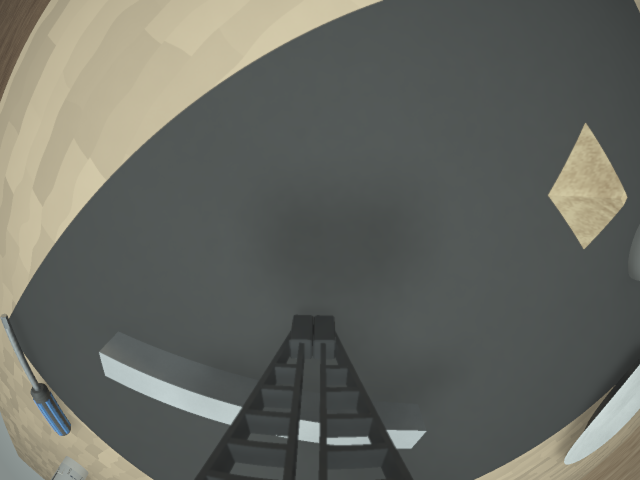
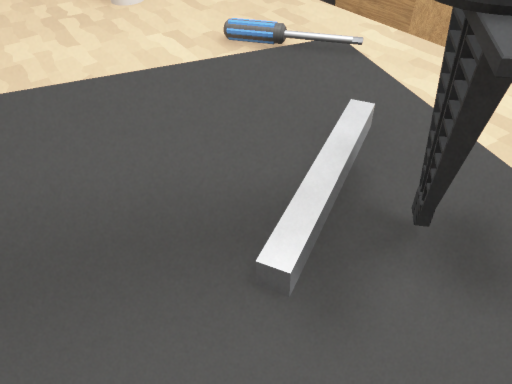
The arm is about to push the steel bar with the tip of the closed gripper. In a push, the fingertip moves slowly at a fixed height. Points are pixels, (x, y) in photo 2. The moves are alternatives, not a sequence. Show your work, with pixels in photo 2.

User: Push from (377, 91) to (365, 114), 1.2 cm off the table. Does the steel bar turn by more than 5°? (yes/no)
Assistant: Center of mass: (326, 178)
Looking along the push, its line passes 0.4 cm left of the center of mass.
That leaves almost no lever to turn it.
Answer: no

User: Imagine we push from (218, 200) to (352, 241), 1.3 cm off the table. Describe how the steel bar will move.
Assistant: Center of mass: (326, 178)
Looking along the push, its line passes 4.7 cm right of the center of mass.
Pushing on the right turns it counterclockwise.
Answer: It slides, and turns counterclockwise by about 25° (seen from above).
